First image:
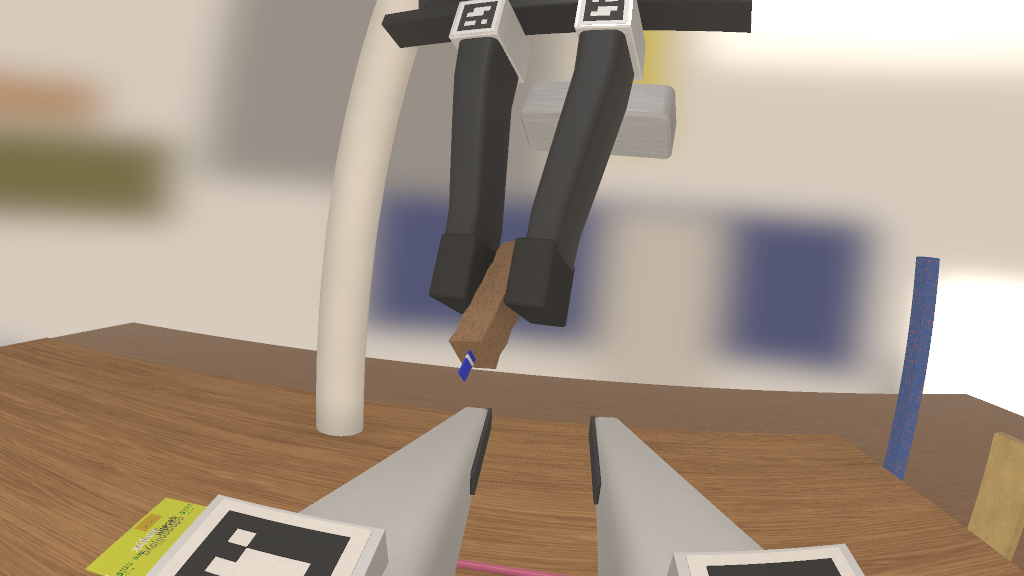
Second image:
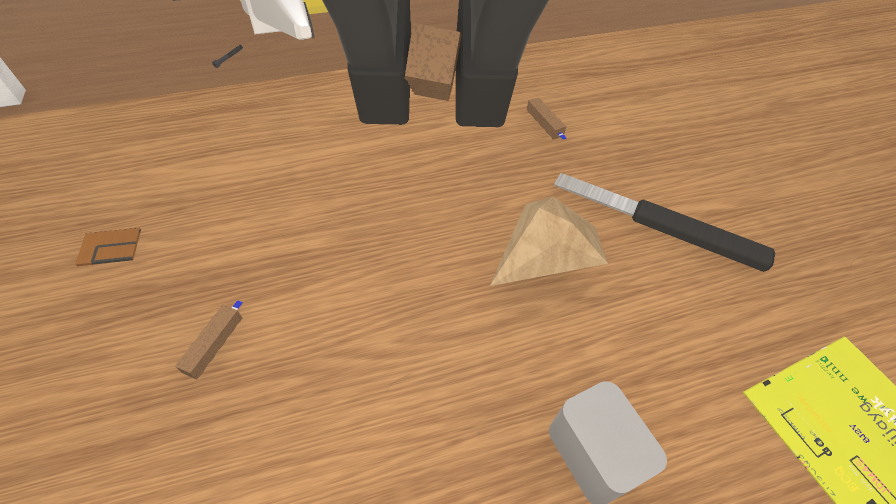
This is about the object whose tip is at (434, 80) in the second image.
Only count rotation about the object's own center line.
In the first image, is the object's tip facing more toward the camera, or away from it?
toward
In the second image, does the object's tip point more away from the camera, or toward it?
away
